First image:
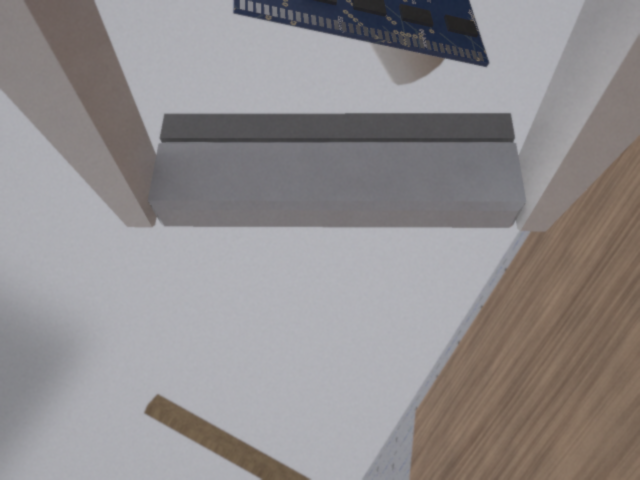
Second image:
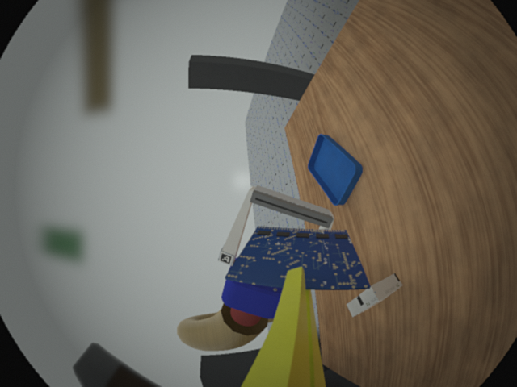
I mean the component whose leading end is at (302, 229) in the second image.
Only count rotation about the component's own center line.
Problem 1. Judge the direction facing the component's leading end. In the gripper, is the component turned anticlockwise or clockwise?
anticlockwise
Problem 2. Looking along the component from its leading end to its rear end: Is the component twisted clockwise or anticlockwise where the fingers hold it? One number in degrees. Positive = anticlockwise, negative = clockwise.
25.0
